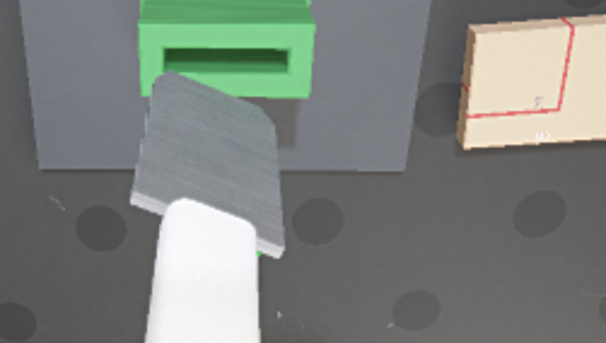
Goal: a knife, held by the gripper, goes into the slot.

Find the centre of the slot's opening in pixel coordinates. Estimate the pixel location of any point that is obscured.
(225, 61)

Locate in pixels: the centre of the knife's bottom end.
(215, 91)

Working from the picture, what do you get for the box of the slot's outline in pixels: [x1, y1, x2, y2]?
[162, 49, 289, 74]

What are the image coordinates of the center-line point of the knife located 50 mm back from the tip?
(209, 215)

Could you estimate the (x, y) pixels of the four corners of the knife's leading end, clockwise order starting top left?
(171, 70), (260, 106), (257, 111), (169, 74)

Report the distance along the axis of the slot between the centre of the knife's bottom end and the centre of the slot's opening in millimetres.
26.8 mm

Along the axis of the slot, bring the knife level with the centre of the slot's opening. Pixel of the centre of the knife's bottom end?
(214, 54)

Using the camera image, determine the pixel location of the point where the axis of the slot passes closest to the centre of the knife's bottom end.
(227, 98)

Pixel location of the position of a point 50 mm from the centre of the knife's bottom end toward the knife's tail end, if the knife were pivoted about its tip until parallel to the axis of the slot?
(215, 190)

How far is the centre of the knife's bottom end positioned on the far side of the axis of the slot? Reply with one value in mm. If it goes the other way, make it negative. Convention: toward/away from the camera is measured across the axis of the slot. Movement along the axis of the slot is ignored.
-1.7

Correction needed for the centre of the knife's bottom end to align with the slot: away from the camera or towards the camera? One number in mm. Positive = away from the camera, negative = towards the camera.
1.7

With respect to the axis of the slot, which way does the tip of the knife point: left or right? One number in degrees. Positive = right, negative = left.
1

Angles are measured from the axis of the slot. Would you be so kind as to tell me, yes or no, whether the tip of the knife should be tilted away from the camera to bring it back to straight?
Yes

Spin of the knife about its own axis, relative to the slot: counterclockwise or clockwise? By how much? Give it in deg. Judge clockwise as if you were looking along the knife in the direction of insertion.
Clockwise, 22 degrees

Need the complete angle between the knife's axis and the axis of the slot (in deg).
5 degrees
